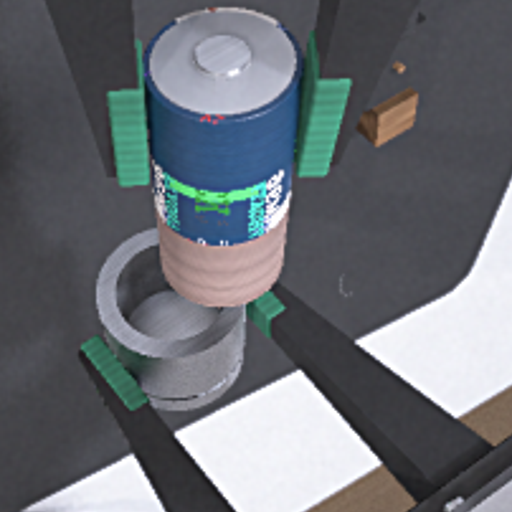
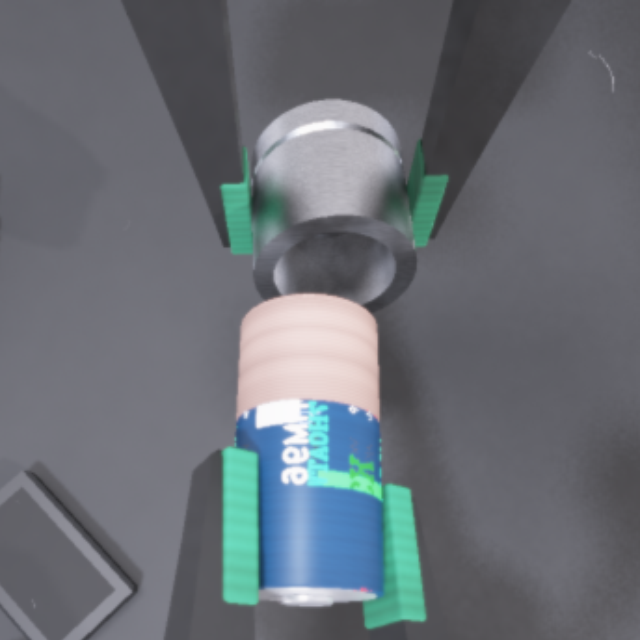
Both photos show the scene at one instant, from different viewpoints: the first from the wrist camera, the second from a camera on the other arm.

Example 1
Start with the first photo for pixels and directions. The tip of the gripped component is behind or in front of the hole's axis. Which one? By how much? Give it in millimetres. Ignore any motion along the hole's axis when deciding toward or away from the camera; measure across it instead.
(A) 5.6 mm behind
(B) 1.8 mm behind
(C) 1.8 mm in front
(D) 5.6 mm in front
D

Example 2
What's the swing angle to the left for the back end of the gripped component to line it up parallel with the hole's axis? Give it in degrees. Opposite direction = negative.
+1

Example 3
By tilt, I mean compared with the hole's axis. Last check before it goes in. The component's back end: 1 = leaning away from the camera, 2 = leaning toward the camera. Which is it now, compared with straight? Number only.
1

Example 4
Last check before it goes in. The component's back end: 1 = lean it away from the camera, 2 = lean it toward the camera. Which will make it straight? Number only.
2

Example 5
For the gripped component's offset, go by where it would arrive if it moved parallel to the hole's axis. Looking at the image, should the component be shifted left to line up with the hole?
Yes

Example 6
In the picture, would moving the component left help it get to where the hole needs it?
Yes

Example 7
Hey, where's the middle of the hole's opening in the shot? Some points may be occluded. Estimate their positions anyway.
(171, 290)

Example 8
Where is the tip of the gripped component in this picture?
(221, 257)

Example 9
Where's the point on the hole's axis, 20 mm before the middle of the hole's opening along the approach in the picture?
(165, 243)

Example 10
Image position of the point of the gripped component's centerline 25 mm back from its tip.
(222, 173)

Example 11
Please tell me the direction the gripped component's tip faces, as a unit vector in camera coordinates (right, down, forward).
[0.05, 0.43, 0.90]

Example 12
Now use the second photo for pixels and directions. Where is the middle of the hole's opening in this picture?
(334, 274)

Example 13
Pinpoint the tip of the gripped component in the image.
(308, 329)

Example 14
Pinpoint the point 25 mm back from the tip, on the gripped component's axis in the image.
(307, 453)

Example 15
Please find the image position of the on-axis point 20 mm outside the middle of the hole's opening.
(341, 352)

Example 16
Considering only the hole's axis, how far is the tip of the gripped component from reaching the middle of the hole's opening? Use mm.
21.6 mm

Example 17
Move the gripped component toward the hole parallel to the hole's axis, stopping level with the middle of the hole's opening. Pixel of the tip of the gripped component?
(303, 241)

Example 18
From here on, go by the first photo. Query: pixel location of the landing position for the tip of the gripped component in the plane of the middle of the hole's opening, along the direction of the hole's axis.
(221, 307)

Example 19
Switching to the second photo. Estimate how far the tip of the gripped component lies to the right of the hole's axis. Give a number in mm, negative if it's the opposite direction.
-6.1
